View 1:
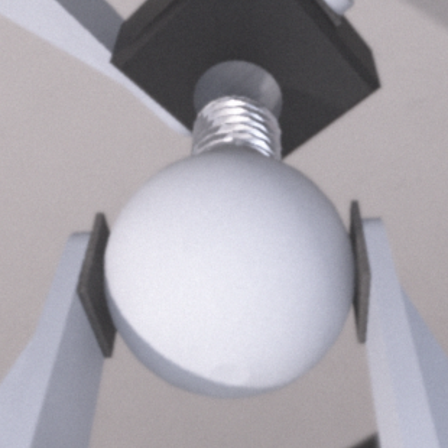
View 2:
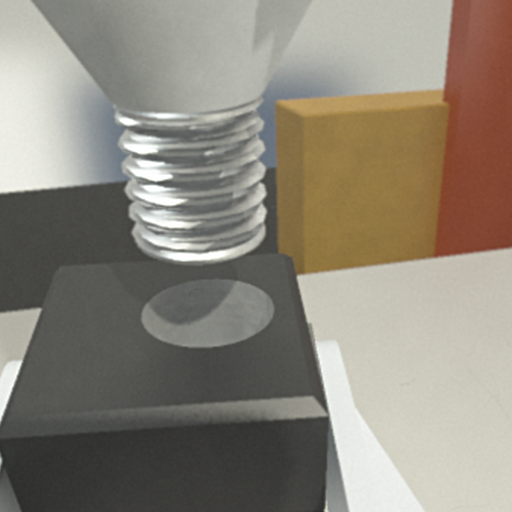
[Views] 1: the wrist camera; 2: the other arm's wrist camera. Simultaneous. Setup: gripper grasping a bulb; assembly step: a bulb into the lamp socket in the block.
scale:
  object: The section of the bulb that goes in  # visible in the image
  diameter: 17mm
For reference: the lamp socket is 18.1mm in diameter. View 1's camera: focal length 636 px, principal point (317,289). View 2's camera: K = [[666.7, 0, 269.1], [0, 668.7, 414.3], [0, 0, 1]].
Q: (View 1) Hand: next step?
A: It's lined up and straight, so guide it straight in.
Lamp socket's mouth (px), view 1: (238,102)
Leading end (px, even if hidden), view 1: (237,131)
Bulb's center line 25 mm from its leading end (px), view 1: (234,215)
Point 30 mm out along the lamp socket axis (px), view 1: (235,194)
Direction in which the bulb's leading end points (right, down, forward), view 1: [-0.07, -0.73, 0.68]
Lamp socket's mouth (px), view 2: (208,310)
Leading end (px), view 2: (201,237)
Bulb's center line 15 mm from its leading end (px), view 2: (188,111)
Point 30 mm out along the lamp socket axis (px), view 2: (184,68)
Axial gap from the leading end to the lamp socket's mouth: 10.7 mm
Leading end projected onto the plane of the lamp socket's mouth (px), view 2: (208,310)
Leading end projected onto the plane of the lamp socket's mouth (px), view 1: (238,102)
